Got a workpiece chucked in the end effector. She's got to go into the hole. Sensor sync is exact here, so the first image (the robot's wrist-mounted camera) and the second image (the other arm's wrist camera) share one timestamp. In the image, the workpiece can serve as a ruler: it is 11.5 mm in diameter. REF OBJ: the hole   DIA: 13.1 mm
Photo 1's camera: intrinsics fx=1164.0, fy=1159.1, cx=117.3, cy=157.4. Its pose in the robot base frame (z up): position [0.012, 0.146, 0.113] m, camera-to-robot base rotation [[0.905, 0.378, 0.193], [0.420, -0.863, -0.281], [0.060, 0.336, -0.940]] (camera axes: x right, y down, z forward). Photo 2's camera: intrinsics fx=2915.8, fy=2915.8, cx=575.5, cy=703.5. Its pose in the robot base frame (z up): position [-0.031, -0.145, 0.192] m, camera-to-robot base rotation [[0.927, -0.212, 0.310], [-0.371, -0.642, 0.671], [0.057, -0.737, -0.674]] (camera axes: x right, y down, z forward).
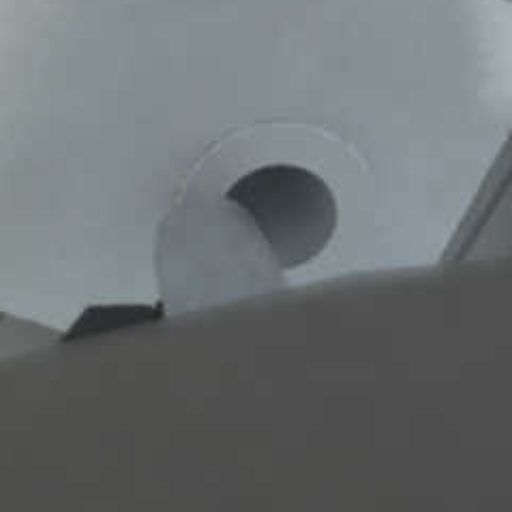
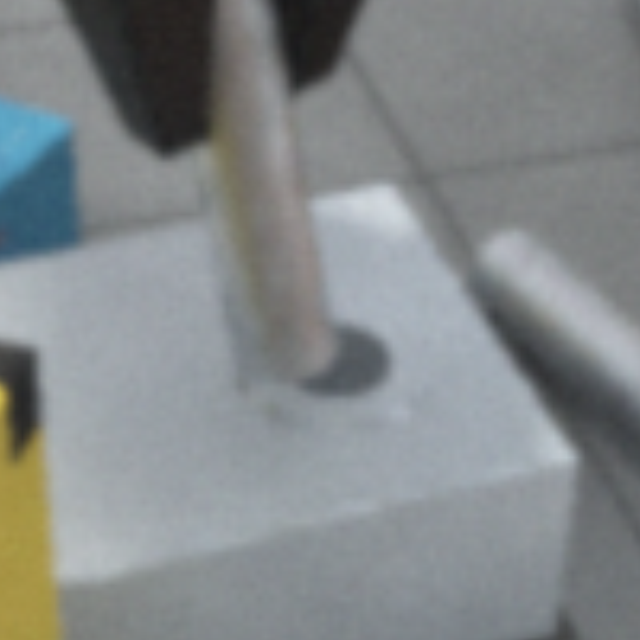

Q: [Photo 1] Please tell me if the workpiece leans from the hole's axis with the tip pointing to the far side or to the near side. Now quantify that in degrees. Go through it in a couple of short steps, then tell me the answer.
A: Tip at (207, 248)
10 mm back along its center line: (215, 273)
If it were straight, that would be at (217, 297)
The difference has a component of 22.5 px to the near side
At about 8.93 px/mm, that's 22.5 / 8.93 = 2.5 mm
Its rear end leans asin(2.5 / 10) = 14° that way, so its tip points to the far side
Final answer: Far side, 14°
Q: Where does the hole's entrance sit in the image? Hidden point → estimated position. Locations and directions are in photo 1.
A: (277, 219)
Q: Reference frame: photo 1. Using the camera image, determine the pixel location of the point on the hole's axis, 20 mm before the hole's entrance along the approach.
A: (310, 317)
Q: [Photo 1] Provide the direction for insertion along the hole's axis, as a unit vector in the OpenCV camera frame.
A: [-0.03, -0.41, 0.91]
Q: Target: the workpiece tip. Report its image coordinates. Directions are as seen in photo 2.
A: (286, 356)
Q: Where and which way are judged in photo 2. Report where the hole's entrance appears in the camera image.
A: (334, 359)
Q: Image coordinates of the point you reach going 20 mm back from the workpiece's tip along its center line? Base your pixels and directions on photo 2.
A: (253, 194)
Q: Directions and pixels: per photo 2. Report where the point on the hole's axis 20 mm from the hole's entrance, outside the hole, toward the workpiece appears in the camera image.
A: (340, 217)
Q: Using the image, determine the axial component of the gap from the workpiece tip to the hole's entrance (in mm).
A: 5.3 mm
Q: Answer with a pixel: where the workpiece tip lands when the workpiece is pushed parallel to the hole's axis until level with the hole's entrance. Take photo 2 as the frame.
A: (285, 392)
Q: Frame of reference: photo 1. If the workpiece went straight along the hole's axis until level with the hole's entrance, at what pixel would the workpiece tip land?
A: (202, 224)
